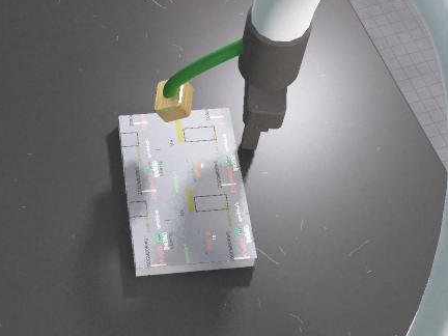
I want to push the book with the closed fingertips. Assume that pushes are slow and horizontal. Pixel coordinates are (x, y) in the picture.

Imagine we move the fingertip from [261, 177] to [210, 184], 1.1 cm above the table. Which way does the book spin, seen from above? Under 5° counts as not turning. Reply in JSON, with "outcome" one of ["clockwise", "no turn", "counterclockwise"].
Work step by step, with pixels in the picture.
In the picture, it goes mostly left.
The center of mass is at [184, 188].
The push's line passes through the center of mass.
Pushing left, through the center of mass, slides it with almost no turn.
Answer: {"outcome": "no turn"}
